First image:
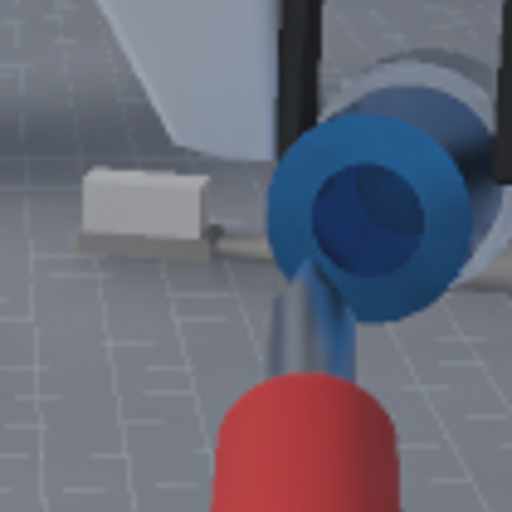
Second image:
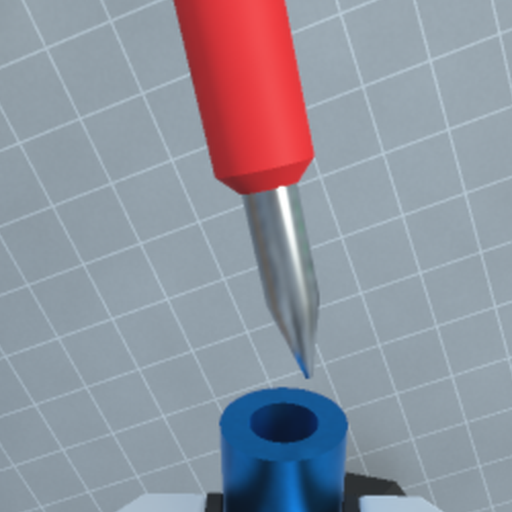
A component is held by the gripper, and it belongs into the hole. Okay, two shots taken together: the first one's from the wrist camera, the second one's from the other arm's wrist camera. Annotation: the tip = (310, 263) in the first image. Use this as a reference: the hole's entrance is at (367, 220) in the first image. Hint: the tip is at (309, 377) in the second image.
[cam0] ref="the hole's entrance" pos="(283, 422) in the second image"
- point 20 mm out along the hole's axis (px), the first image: (295, 289)
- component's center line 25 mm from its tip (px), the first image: (306, 483)
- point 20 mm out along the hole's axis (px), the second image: (285, 246)
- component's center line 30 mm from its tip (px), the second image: (245, 77)
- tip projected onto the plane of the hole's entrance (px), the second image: (308, 411)
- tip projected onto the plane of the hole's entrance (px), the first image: (325, 249)
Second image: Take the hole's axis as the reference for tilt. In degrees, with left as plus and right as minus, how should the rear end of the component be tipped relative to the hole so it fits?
-13°
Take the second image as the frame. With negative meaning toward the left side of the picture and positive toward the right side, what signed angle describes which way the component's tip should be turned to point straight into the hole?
-13°
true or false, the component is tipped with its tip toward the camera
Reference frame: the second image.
true
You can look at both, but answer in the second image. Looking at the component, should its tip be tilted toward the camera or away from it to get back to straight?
away
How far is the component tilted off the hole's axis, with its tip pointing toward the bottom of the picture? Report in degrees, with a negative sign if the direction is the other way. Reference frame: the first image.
-15
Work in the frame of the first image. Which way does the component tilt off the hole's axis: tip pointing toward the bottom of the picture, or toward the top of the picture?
up
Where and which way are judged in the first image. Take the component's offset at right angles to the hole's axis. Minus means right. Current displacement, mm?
2.8 mm
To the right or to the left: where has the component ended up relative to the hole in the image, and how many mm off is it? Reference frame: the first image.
To the left, 2.8 mm
